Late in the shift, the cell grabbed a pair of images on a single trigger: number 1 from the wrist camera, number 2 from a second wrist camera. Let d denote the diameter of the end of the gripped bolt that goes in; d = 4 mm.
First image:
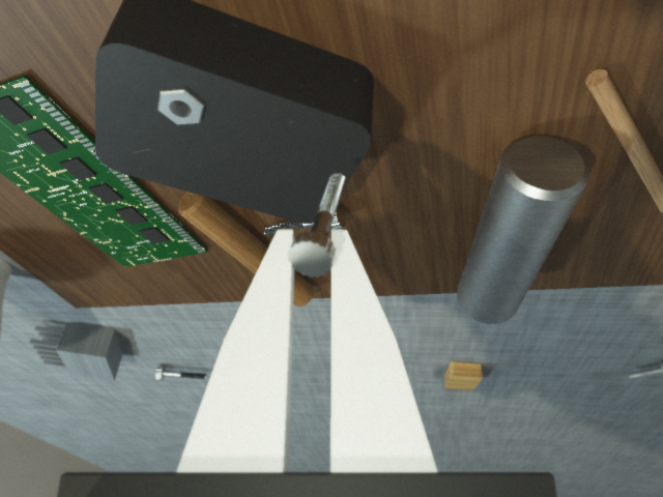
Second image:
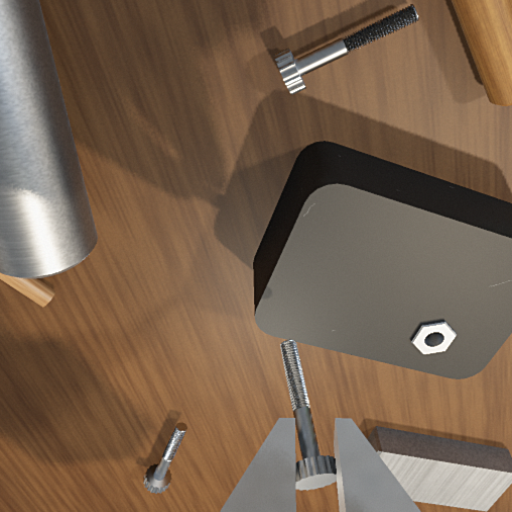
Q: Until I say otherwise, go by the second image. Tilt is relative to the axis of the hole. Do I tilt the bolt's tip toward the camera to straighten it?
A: No.
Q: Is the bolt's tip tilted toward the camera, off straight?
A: Yes.
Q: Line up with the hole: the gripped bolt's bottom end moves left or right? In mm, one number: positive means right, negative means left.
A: 35.4
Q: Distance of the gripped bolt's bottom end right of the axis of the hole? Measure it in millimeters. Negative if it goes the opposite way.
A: -35.4
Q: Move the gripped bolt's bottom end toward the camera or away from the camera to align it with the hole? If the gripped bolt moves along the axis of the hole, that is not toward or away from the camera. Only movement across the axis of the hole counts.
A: away
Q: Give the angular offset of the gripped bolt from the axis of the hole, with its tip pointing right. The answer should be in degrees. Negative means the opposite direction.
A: -2
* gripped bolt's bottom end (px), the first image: (338, 179)
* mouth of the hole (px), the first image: (180, 109)
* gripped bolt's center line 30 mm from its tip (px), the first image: (311, 255)
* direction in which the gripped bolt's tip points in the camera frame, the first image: [0.19, -0.62, 0.76]
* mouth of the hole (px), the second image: (434, 339)
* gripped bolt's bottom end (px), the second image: (288, 343)
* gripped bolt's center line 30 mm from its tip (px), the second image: (314, 473)
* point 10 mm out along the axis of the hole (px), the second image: (445, 367)
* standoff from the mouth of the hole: 10.3 mm
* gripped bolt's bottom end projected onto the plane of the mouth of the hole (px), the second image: (285, 314)
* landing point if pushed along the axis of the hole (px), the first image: (340, 148)
